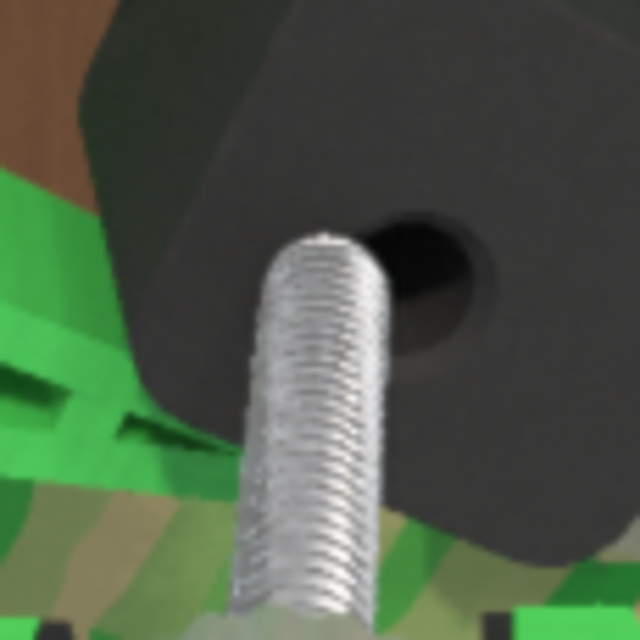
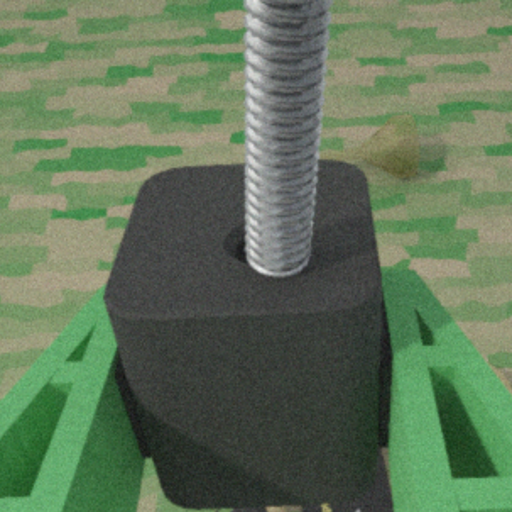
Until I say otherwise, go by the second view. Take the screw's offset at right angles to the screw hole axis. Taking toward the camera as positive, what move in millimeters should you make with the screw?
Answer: -4 mm
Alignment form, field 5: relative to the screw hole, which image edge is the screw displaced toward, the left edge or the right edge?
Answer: Right edge
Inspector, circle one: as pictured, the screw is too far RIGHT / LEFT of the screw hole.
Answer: Right
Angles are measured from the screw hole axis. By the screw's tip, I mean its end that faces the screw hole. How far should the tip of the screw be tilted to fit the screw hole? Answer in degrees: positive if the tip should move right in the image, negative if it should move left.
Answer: +6°
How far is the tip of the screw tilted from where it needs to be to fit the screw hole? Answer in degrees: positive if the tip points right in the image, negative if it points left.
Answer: -6°
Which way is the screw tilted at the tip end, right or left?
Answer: Left
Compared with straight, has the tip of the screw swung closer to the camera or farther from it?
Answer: farther
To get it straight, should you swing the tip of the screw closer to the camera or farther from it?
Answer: closer
